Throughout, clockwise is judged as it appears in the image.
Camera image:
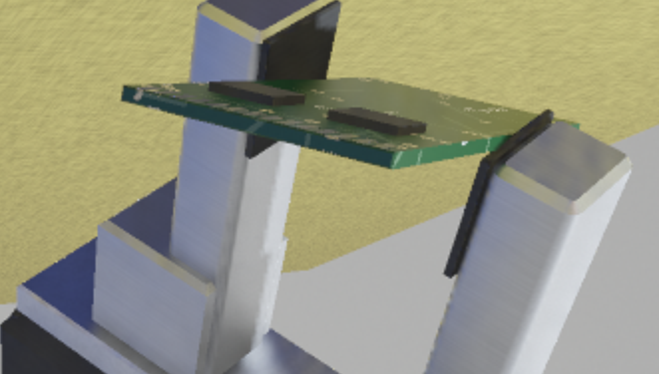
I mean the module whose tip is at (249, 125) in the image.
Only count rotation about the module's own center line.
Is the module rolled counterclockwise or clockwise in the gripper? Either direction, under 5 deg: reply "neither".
Counterclockwise
